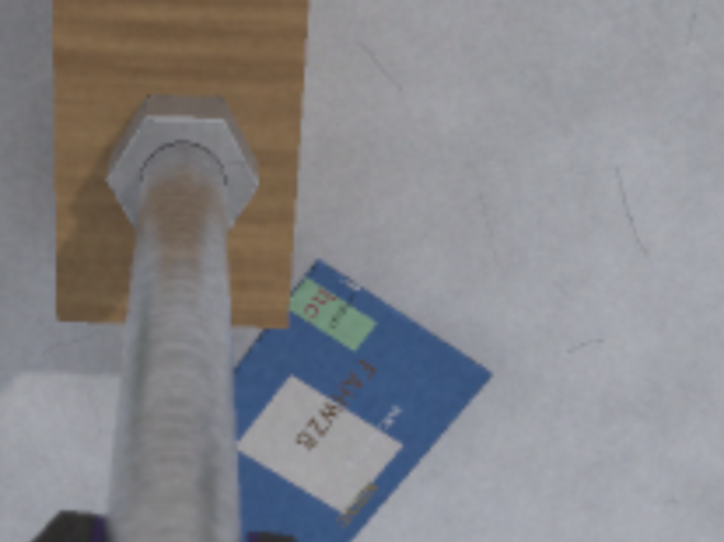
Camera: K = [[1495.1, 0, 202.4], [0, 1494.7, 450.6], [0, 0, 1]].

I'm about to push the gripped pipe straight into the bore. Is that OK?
Yes. It's lined up and straight, so push it straight in.
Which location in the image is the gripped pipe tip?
x=182, y=184
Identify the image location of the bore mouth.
x=182, y=183
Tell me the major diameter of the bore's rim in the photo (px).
86 px
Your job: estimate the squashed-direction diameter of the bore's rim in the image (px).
82 px
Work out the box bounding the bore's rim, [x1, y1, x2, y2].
[140, 141, 225, 224]
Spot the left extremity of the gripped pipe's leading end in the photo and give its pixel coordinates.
x=140, y=182
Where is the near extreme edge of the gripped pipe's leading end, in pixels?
x=184, y=143
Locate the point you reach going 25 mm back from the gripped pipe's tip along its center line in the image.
x=181, y=237
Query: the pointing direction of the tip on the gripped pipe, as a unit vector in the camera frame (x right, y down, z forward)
[0.00, -0.48, 0.88]
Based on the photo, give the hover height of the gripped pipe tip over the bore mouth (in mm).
0 mm
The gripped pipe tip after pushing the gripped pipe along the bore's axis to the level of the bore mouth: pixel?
x=182, y=184
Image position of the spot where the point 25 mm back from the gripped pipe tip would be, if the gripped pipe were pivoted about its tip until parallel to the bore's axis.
x=180, y=236
